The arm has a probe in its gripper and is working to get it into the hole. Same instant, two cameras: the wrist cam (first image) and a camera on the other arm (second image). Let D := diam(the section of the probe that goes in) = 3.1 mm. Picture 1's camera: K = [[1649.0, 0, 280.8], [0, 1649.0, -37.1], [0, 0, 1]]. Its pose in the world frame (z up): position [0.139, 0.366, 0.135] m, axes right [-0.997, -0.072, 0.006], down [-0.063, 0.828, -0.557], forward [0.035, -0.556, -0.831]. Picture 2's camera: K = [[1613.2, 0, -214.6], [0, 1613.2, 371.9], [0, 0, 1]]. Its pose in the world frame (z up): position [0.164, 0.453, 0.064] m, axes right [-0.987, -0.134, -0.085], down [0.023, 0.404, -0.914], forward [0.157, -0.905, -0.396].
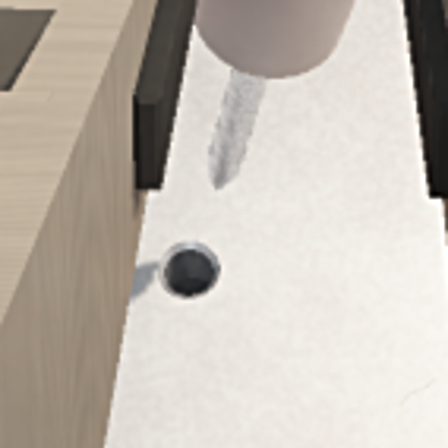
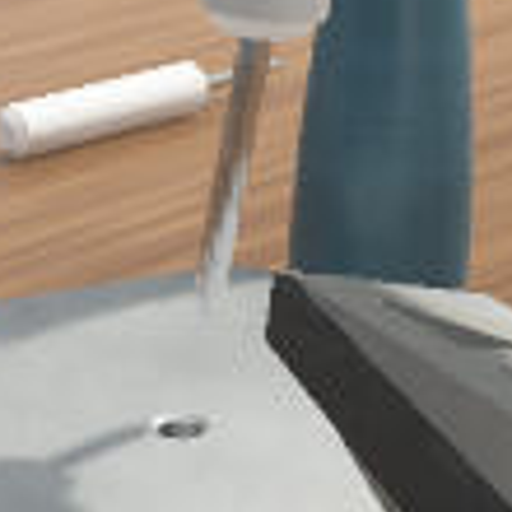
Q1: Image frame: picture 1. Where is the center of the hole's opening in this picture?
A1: (188, 270)

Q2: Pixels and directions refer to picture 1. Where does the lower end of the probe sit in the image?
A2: (216, 189)

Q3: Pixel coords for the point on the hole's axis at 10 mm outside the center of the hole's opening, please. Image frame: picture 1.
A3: (184, 223)

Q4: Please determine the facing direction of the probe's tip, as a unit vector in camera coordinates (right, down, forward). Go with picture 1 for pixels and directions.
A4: [-0.16, 0.53, 0.83]

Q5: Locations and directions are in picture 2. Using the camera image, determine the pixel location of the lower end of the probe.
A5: (202, 324)

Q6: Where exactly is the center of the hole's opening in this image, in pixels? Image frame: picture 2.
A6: (179, 426)

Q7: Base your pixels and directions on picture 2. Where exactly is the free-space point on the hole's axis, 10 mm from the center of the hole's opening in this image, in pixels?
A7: (180, 332)

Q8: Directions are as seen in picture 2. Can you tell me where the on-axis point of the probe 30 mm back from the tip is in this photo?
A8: (259, 21)

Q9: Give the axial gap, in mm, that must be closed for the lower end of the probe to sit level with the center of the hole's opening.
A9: 9.2 mm

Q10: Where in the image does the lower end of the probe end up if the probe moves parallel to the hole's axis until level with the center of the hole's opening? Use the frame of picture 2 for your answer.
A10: (200, 408)

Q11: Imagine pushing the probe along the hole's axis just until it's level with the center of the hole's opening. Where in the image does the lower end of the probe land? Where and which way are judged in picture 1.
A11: (219, 232)

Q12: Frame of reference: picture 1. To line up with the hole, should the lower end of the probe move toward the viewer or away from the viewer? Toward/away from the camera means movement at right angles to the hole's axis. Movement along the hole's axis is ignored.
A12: Toward

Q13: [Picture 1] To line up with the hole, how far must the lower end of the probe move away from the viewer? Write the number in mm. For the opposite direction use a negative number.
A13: -3.5

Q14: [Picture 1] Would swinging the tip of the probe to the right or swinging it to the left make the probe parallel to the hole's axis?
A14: Right

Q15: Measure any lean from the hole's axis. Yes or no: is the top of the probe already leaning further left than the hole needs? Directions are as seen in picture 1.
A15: no
